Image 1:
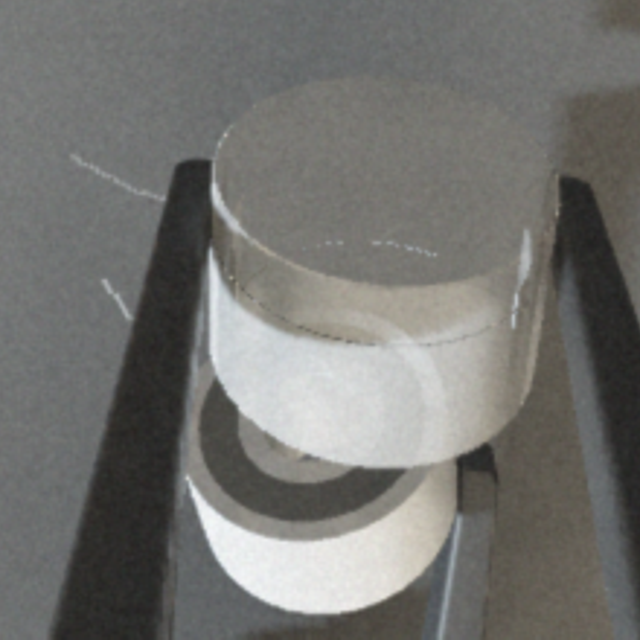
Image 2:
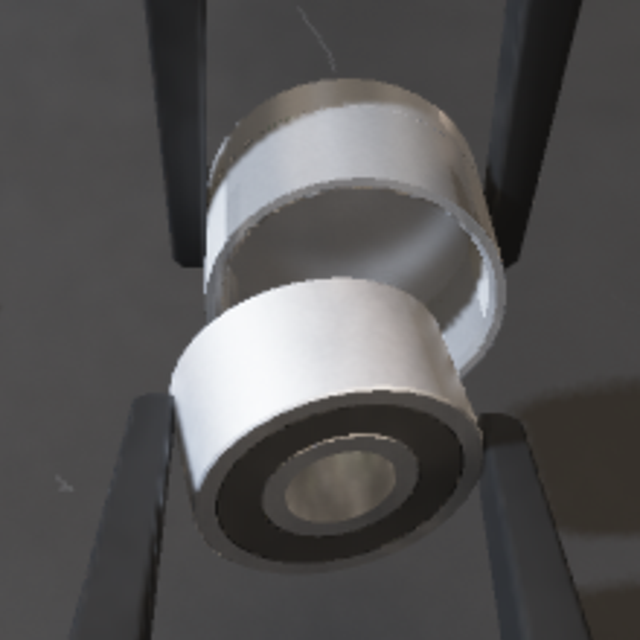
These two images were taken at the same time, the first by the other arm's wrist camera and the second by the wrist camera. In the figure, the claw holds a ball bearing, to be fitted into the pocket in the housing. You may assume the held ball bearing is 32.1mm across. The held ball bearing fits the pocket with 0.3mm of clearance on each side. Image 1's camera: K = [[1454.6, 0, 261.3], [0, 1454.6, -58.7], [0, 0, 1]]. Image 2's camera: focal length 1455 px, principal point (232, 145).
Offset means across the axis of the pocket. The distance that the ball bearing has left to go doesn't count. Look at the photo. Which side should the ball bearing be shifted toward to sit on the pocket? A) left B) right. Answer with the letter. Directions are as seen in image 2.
B

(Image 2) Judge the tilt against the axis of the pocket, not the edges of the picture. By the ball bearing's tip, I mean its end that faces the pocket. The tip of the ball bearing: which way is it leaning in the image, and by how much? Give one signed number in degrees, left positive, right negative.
10°

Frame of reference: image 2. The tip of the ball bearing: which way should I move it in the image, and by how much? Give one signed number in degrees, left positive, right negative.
-10°

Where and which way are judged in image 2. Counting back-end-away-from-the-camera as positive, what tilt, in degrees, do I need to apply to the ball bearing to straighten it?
-11 degrees

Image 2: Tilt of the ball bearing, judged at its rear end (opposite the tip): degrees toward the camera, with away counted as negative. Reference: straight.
-11°

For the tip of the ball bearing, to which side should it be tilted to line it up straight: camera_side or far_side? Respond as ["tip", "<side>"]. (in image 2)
["tip", "far_side"]
